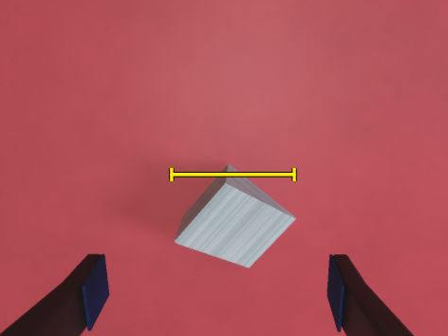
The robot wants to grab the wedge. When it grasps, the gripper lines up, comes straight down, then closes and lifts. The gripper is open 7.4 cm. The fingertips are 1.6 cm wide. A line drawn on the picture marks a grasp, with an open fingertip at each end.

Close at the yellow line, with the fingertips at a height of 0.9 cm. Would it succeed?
No.
